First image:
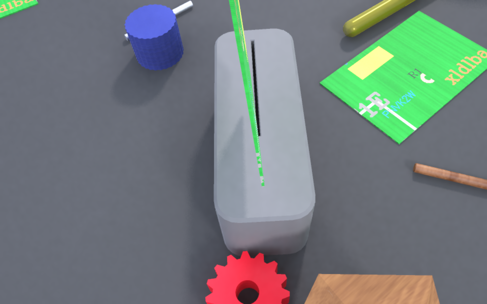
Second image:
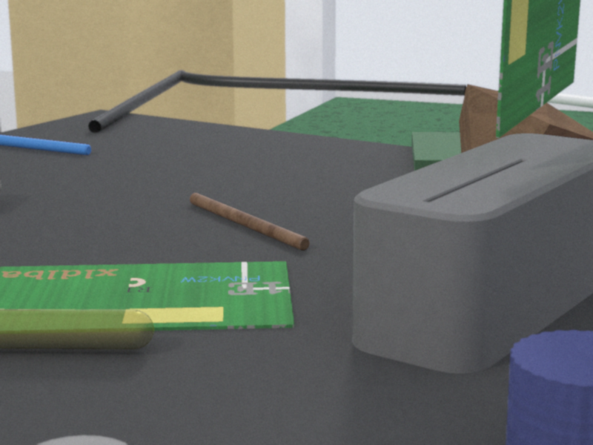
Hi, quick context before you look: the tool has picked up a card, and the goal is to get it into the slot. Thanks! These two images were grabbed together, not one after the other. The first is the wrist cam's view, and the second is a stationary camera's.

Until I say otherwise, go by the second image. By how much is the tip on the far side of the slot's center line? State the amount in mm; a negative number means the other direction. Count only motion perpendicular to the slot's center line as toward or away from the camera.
28.9
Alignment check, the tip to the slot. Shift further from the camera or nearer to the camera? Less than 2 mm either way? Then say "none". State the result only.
Nearer
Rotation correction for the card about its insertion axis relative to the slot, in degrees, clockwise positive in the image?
+3
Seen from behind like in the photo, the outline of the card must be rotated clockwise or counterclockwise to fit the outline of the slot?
clockwise
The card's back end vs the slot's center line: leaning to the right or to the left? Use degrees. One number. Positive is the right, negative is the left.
1
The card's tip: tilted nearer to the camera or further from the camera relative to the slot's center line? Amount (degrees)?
Further, 8°
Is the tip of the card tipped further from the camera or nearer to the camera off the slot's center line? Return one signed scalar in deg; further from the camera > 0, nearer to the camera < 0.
8
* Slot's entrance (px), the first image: [255, 84]
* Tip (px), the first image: [255, 126]
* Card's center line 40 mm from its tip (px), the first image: [240, 32]
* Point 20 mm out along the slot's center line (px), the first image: [253, 49]
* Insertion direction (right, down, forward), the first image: [0.06, 0.54, 0.84]
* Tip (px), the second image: [537, 108]
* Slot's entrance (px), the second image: [478, 178]
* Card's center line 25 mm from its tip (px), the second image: [543, 18]
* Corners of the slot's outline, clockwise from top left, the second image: [426, 200], [520, 159], [524, 160], [430, 200]
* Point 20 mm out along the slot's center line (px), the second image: [481, 100]
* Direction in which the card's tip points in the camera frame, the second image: [0.02, 0.91, 0.41]
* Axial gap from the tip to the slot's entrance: 13.3 mm
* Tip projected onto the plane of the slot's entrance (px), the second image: [534, 156]
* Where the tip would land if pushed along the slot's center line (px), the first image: [256, 146]
